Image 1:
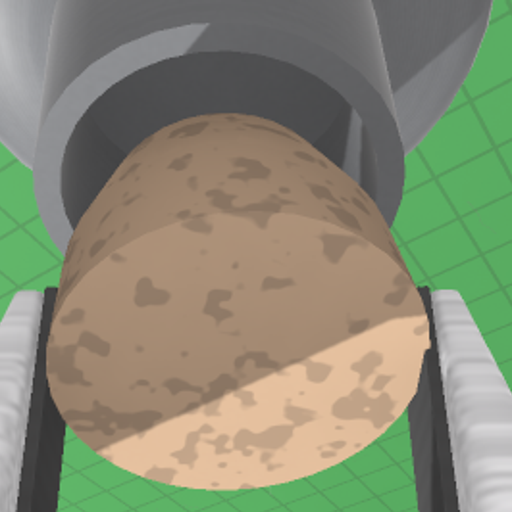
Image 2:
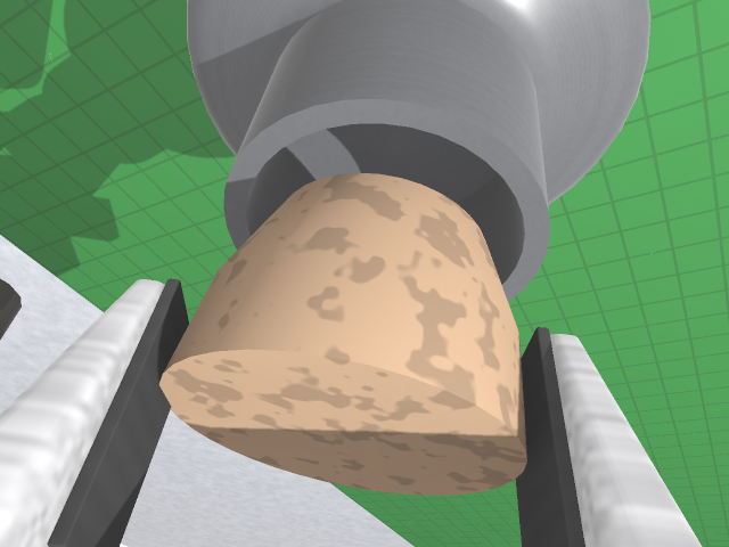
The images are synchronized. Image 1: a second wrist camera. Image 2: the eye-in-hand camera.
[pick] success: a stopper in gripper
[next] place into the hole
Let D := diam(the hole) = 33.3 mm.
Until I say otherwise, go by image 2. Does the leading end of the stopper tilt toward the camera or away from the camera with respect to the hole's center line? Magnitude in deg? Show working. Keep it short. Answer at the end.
Leading end at [380, 249]
20 mm back along its center line: [344, 411]
If it were straight, that would be at [355, 405]
The difference has a component of 9.2 px away from the camera
At about 4.76 px/mm, that's 9.2 / 4.76 = 1.9 mm
Its rear end leans asin(1.9 / 20) = 5° that way, so its leading end points toward the camera
Answer: toward, 5°
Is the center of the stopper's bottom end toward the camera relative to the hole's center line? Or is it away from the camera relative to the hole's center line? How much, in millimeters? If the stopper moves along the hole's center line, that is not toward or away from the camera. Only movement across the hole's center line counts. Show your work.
Image 2: leading end at [380, 249], hole at [382, 240]
Image 1: leading end at [221, 220], hole at [220, 195]
Let g be the gap along the axis, d the offset away from image 2's camera, and s the offset to the right in image 2
s ≈ -0.1 mm
In image 2 it looks 1.1 mm out along the axis: 0.73 g + 0.68 d = 1.1
In image 1 it looks 2.5 mm out along the axis: 0.64 g - 0.77 d - 0.01 s = 2.5
Solving: g = 2.6 mm, d = -1.1 mm
Answer: toward, 1.1 mm
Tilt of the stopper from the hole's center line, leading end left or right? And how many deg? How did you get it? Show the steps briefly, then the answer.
Leading end at [380, 249]
20 mm back along its center line: [344, 411]
If it were straight, that would be at [355, 405]
The difference has a component of 9.9 px left
At about 10.46 px/mm, that's 9.9 / 10.46 = 0.9 mm
Its rear end leans asin(0.9 / 20) = 3° that way, so its leading end points right
Answer: right, 3°
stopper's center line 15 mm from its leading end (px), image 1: [232, 315]
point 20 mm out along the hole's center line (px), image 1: [225, 337]
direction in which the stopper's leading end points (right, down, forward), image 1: [-0.08, -0.76, 0.64]
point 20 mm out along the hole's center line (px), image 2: [359, 386]
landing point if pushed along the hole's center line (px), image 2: [382, 233]
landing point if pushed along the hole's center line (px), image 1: [220, 203]
